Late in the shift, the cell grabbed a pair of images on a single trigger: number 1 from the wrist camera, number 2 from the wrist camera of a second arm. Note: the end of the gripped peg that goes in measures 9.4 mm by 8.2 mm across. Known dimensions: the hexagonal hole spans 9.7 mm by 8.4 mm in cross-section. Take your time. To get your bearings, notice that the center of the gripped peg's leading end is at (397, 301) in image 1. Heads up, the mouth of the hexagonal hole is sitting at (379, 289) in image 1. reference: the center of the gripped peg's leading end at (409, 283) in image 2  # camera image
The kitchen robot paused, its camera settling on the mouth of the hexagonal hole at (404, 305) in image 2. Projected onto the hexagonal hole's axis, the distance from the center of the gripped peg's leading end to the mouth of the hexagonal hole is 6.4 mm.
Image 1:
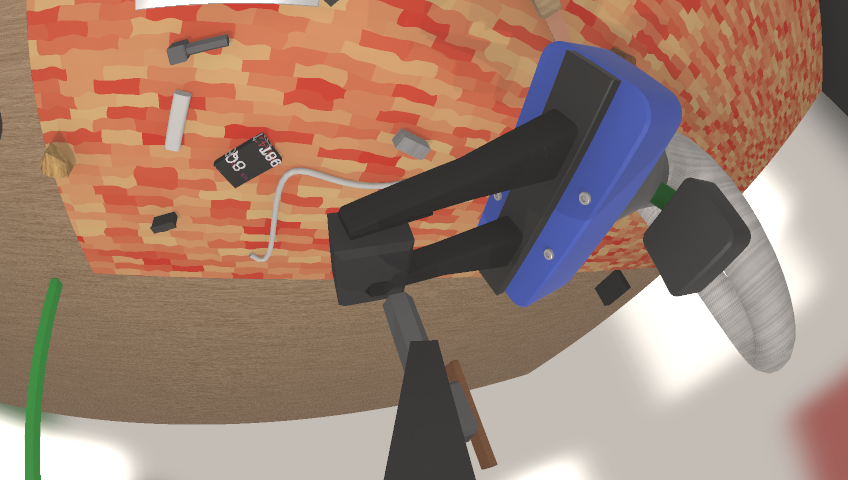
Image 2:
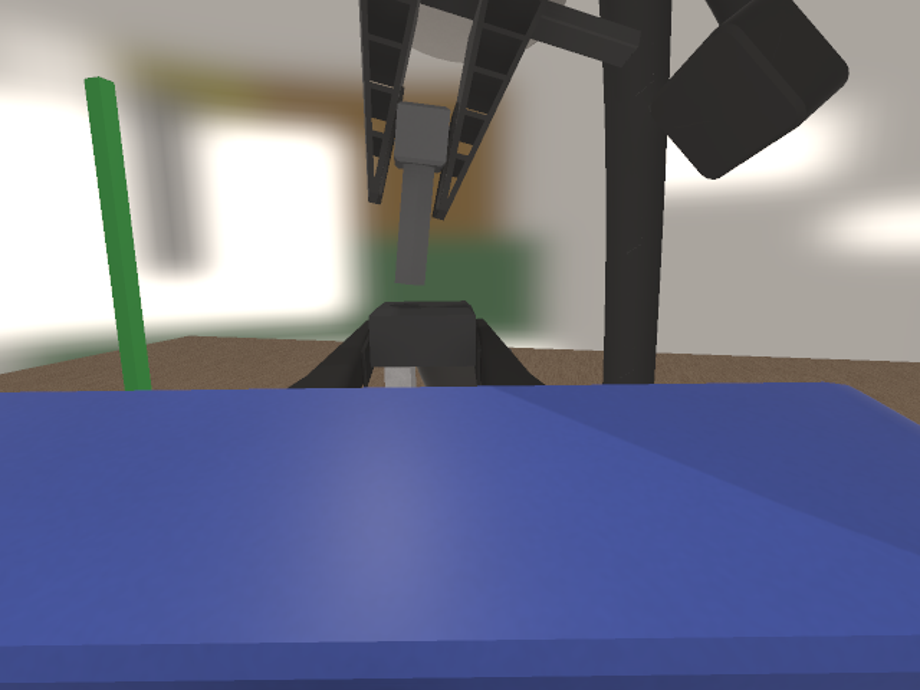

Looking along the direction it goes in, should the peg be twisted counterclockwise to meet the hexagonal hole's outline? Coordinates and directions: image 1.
No.

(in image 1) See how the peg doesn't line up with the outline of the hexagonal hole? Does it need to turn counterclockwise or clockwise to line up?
clockwise

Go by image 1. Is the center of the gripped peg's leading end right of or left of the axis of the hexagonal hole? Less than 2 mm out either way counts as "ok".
Right

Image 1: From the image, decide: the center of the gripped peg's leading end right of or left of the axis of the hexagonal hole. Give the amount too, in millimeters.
Right, 4.3 mm

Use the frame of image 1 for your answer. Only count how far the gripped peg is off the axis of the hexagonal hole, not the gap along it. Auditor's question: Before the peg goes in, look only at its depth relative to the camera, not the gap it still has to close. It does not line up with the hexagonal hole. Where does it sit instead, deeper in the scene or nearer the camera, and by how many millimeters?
Nearer the camera, 1.1 mm

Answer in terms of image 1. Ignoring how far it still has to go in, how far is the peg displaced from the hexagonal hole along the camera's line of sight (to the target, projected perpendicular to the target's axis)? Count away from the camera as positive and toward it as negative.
-1.1 mm

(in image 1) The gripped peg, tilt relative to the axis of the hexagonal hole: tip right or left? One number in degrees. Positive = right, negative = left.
-1

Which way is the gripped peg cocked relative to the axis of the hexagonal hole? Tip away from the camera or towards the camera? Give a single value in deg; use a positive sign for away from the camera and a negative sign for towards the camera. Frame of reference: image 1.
6

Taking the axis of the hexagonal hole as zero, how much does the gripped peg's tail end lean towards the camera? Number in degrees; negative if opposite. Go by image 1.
6
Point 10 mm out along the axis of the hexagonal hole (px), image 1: (387, 317)
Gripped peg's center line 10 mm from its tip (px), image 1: (407, 328)
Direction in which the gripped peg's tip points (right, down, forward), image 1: [-0.32, -0.69, 0.65]
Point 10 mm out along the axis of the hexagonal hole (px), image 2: (403, 270)
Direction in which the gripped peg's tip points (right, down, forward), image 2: [-0.09, 0.98, 0.17]
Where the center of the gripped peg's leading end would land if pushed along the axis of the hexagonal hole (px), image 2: (410, 306)
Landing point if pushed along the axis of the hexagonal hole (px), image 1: (392, 283)

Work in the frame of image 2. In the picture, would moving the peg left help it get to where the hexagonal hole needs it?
Yes

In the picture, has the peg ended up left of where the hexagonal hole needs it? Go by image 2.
No

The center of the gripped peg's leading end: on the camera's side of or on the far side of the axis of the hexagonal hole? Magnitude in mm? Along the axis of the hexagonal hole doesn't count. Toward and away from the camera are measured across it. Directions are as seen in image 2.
Camera's side, 4.1 mm
